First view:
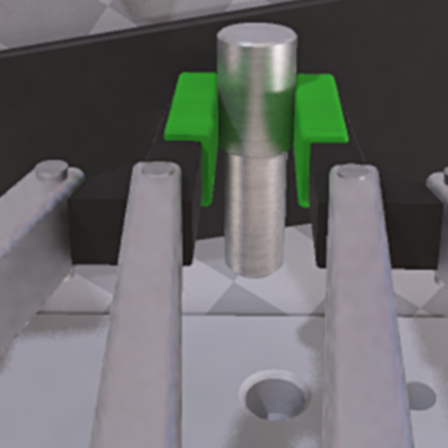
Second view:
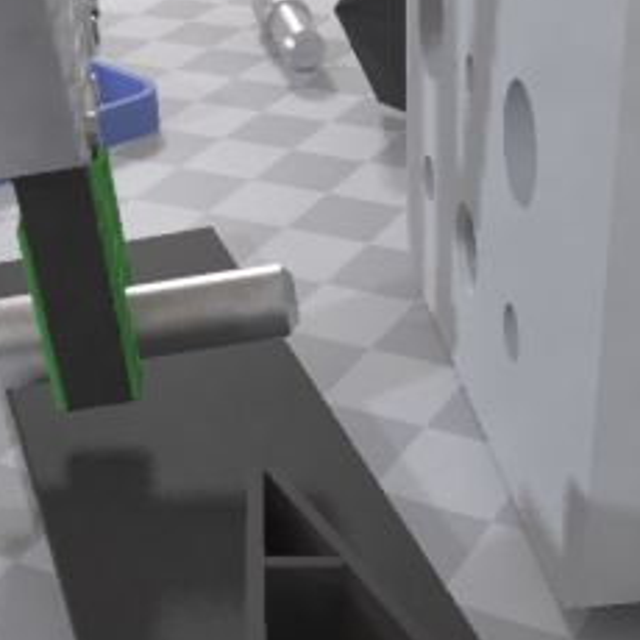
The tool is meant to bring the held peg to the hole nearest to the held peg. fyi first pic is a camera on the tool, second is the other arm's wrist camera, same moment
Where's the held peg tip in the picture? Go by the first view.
(254, 268)
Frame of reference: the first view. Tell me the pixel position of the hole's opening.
(275, 394)
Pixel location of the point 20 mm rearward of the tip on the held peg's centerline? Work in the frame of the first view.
(255, 177)
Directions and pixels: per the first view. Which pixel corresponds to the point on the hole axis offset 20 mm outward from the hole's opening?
(276, 316)
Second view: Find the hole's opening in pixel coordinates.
(466, 247)
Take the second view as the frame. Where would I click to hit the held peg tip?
(295, 297)
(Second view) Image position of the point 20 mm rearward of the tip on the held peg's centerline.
(173, 317)
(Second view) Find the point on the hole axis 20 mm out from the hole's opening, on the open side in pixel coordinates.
(345, 259)
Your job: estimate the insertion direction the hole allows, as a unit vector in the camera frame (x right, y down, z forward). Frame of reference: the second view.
[0.99, -0.10, 0.06]
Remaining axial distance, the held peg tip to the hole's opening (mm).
29.0 mm
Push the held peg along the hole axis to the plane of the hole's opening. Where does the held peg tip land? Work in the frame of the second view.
(471, 280)
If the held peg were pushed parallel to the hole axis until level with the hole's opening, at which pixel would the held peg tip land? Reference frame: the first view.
(253, 381)
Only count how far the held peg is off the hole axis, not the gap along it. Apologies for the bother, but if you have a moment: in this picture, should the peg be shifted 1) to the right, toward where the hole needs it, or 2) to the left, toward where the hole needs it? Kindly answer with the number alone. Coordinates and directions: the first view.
1
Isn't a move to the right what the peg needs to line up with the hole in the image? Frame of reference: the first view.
Yes
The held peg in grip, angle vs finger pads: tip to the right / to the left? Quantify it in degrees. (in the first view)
0°
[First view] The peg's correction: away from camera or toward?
Toward the camera.
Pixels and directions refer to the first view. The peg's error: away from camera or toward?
Away from the camera.
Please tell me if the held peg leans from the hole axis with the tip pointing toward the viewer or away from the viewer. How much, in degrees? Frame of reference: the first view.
4° toward
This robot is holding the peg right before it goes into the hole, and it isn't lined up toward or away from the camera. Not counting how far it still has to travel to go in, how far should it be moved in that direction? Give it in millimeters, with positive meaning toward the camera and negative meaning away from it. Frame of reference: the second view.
-2.3 mm
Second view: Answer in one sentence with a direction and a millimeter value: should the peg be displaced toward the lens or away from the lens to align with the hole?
It should be displaced 2.3 mm away from the lens.
